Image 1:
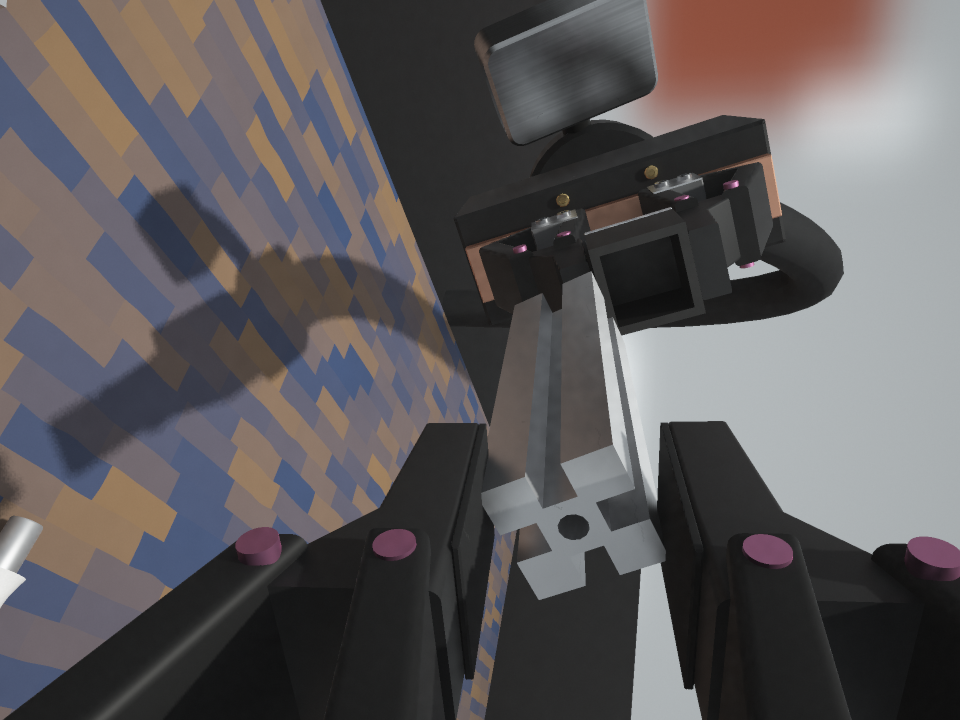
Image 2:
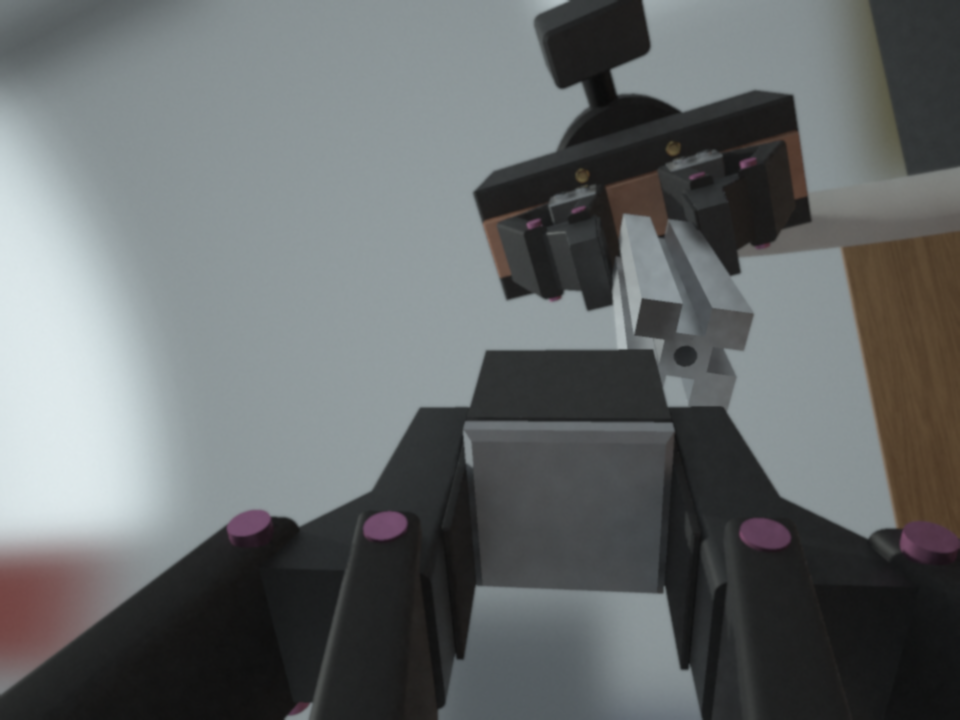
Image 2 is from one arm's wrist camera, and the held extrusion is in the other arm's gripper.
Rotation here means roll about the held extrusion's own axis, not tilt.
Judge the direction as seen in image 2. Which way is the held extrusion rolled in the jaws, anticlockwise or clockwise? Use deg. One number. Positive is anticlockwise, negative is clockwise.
-23
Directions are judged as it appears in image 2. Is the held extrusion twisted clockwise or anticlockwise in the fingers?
clockwise
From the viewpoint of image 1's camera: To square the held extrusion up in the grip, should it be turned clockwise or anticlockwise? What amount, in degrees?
clockwise, 23°
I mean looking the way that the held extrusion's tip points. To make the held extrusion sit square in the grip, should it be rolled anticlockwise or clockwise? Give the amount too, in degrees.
clockwise, 23°
